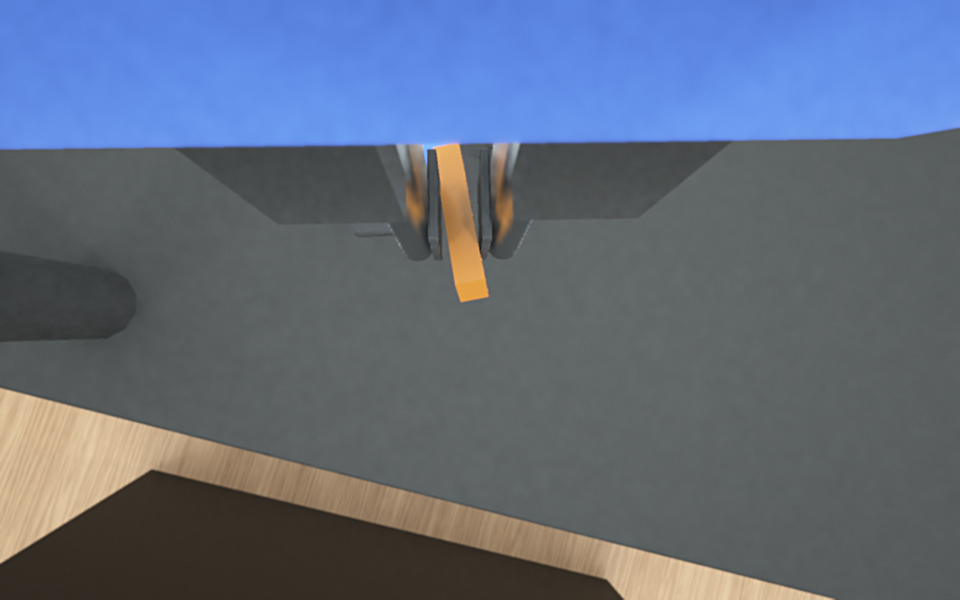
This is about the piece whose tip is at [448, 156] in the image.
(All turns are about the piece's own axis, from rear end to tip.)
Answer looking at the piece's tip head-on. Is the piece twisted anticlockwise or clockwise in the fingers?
clockwise
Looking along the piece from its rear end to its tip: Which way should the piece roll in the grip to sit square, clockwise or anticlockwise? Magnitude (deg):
7 deg clockwise
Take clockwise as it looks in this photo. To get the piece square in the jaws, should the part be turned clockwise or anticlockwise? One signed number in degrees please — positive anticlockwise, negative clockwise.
-7
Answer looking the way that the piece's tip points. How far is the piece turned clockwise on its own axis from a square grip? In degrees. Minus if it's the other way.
-7
